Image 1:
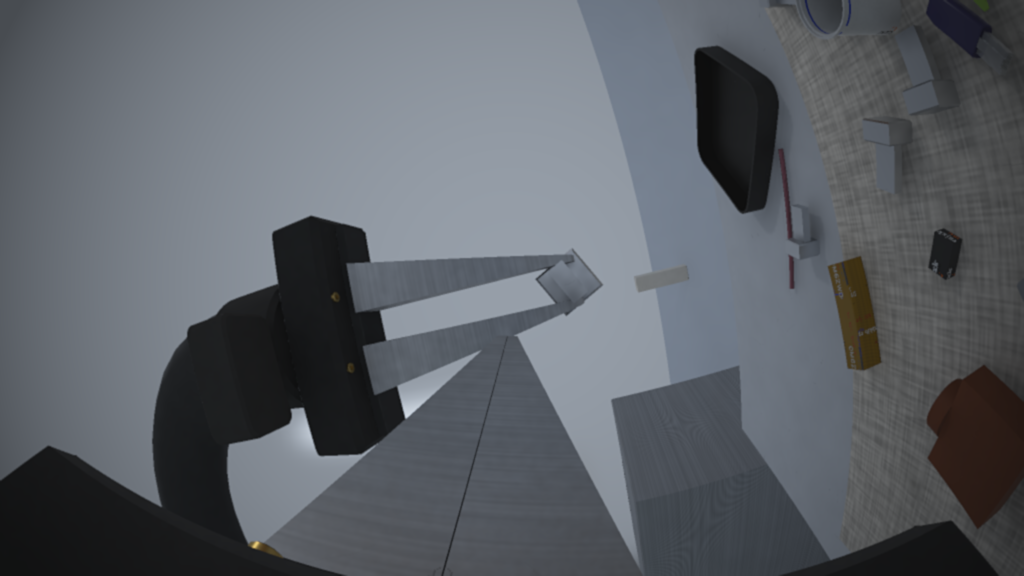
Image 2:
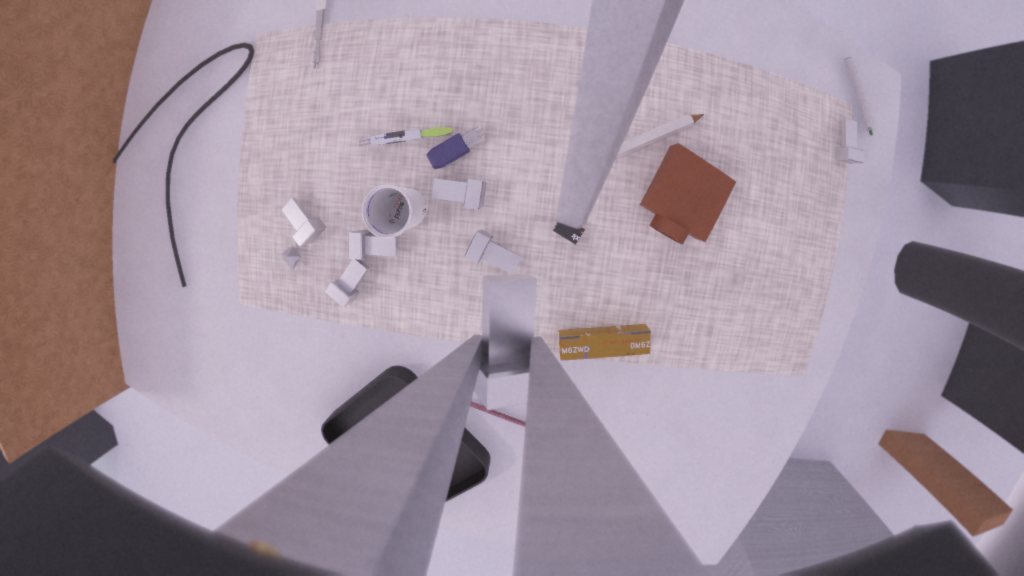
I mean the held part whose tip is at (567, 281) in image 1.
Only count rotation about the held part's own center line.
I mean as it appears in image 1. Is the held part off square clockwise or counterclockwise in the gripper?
counterclockwise
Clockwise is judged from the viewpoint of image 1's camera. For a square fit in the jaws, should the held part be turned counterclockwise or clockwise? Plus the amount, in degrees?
27 deg clockwise
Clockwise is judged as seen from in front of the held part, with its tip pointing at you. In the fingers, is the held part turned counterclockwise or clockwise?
counterclockwise
